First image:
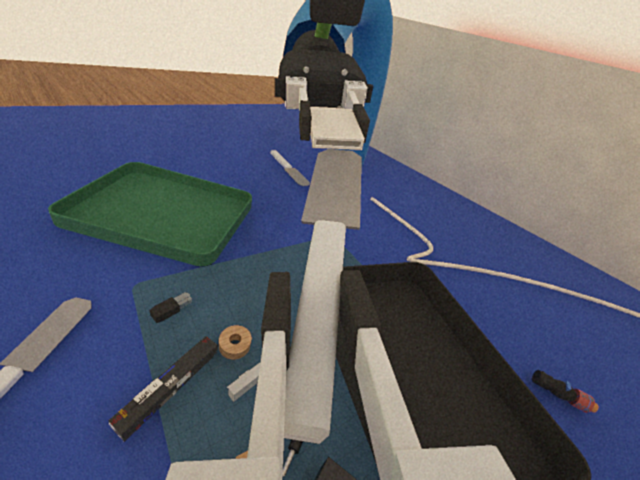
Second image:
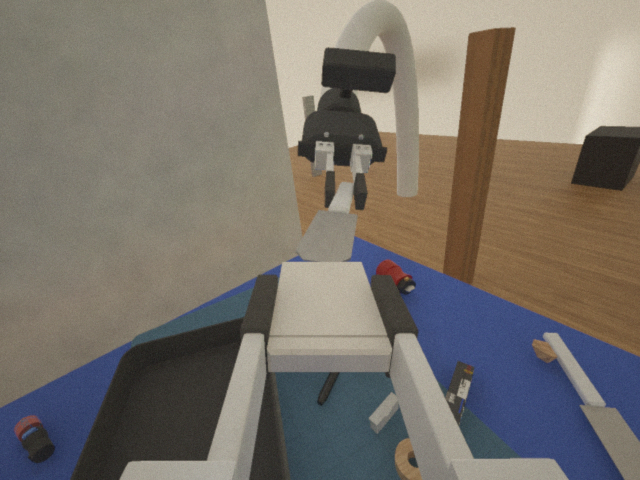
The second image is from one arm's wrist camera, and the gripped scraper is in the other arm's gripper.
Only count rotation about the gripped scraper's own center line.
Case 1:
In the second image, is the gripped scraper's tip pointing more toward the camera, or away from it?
Toward
